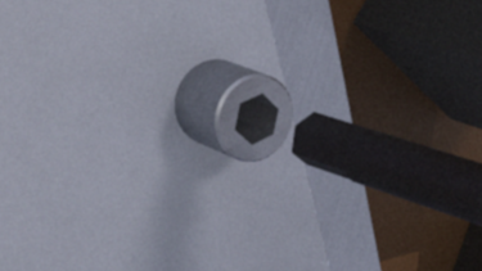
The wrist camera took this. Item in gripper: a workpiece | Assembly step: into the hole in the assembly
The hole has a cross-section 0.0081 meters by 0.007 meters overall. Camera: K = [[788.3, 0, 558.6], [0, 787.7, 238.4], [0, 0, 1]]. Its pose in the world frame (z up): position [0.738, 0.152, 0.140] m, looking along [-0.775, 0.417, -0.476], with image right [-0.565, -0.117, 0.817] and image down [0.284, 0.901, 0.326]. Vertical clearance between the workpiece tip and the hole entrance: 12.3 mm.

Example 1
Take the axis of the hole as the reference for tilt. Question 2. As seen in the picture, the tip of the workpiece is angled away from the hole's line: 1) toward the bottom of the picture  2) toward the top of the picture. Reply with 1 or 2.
1

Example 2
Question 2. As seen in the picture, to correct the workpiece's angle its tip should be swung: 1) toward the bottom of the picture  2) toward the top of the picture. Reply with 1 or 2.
2

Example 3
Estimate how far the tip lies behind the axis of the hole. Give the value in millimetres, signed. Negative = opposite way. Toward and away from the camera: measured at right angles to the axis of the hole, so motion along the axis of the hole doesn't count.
-0.9

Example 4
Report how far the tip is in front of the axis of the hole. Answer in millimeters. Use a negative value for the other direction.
0.9

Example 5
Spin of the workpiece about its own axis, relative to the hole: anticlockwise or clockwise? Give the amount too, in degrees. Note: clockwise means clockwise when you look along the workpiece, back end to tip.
anticlockwise, 5°

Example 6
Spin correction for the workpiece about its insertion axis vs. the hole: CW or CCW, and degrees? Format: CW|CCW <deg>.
CW 5

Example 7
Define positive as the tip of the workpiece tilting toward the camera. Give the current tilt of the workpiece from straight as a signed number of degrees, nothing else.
8

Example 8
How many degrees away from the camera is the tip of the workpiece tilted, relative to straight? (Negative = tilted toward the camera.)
-8°

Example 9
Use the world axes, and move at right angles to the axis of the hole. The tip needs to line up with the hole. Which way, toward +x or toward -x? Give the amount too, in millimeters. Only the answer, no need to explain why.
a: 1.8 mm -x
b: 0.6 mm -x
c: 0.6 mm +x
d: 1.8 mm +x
b

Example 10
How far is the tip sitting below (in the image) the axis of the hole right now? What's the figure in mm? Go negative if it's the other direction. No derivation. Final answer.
-0.3

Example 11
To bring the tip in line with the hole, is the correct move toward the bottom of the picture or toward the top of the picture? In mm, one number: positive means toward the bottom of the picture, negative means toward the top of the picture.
0.3

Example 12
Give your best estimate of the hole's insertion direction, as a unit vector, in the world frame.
[0.00, 0.00, -1.00]

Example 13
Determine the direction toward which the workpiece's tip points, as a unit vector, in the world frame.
[0.14, -0.02, -0.99]

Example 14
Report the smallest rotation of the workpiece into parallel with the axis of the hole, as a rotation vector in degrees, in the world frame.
[1, 8, 0]
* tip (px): (307, 137)
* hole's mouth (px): (257, 119)
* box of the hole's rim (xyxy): [235, 94, 278, 143]
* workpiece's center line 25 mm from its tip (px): (453, 185)
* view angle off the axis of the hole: 39°
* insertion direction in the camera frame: [-0.82, -0.33, 0.48]
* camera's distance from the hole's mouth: 12.9 cm
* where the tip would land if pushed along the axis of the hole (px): (253, 115)
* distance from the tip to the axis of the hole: 0.9 mm
